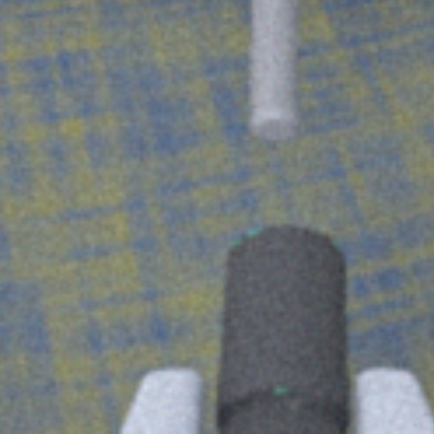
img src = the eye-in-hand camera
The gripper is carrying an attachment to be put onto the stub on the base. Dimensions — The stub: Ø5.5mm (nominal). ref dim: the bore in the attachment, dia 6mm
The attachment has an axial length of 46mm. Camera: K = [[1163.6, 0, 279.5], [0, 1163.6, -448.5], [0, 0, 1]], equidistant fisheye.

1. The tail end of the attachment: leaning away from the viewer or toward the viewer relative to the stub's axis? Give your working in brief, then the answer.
If it were straight, the attachment would be seen about 60° from end-on
It's seen about 50° from end-on
Its tail end leans 60 - 50 = 10° toward the viewer, so its leading end points away from the viewer
So: toward

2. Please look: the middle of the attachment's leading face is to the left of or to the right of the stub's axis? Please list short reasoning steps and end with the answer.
Leading end at (286, 260), stub at (274, 130)
Gap along the axis ≈ 16.8 mm
Pushed straight on, it lands at (285, 129)
Its miss has a component of 10.7 px to the right
Scale that way ≈ 9.32 px/mm
Offset = 10.7 / 9.32 = 1.1 mm
So: right

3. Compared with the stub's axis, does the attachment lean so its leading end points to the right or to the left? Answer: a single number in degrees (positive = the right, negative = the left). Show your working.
Leading end at (286, 260)
10 mm back along its center line: (284, 337)
If it were straight, that would be at (286, 347)
The difference has a component of 2.0 px to the left
At about 10.88 px/mm, that's 2.0 / 10.88 = 0.2 mm
Its tail end leans asin(0.2 / 10) = 1° that way, so its leading end points to the right
So: 1

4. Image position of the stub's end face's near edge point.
(274, 119)

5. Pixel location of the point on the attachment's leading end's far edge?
(285, 294)

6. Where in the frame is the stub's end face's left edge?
(256, 129)

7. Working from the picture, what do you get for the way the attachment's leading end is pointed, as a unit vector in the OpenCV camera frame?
[0.02, -0.26, 0.96]
